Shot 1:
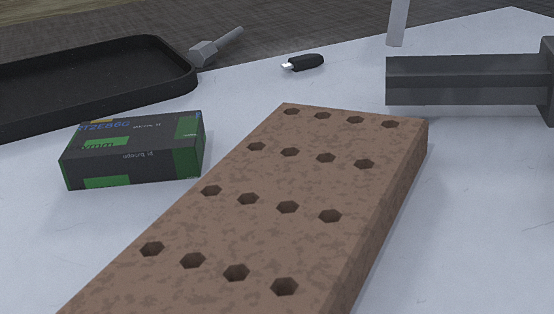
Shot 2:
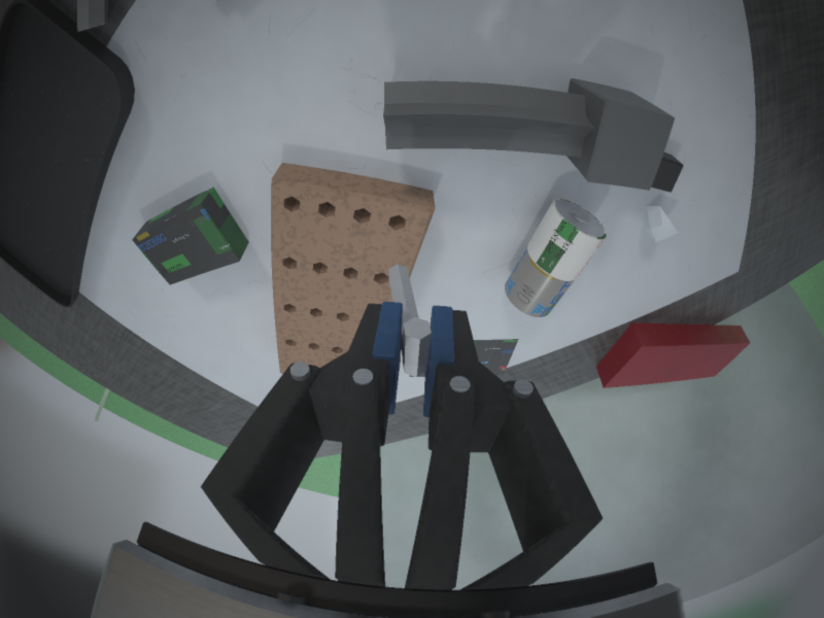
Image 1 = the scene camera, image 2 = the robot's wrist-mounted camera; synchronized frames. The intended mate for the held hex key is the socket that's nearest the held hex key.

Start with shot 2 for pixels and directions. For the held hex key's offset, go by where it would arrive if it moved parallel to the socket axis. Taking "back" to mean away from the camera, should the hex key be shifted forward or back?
back
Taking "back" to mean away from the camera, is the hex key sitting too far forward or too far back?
too far forward
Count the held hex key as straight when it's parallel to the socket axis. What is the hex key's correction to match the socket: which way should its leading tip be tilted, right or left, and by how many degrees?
Right, 8 degrees
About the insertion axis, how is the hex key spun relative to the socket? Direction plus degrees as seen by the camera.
CCW 13°
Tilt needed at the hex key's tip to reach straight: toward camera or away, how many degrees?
Toward, 3°
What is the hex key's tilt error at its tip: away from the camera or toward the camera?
The tip is off by 3° away from the camera.
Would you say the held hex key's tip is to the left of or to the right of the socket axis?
Right
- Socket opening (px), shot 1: (390, 124)
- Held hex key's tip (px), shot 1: (393, 44)
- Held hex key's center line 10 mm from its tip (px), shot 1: (397, 21)
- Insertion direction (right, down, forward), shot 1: [0.09, 0.86, 0.49]
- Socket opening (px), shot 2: (397, 222)
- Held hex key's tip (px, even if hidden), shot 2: (397, 271)
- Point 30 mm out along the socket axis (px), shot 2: (396, 265)
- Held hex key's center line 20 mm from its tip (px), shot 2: (405, 309)
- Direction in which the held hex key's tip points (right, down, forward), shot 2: [-0.16, -0.72, 0.68]
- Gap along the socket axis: 37 mm
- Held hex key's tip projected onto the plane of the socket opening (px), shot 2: (398, 217)
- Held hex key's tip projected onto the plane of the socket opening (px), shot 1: (392, 121)
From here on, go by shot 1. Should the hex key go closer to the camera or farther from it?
Closer
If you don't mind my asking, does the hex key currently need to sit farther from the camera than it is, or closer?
closer
